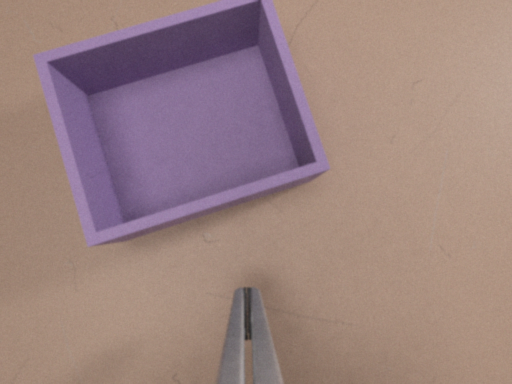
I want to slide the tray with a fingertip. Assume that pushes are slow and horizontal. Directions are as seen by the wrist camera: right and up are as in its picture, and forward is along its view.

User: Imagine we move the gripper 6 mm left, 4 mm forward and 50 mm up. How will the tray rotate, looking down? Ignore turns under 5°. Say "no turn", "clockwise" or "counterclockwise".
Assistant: counterclockwise

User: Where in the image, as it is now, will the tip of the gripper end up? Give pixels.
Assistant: (233, 162)

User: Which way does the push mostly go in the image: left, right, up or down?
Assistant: up

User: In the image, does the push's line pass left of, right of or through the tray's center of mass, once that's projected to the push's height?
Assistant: Right of it

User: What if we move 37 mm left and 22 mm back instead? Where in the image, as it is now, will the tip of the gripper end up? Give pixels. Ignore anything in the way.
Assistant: (134, 307)
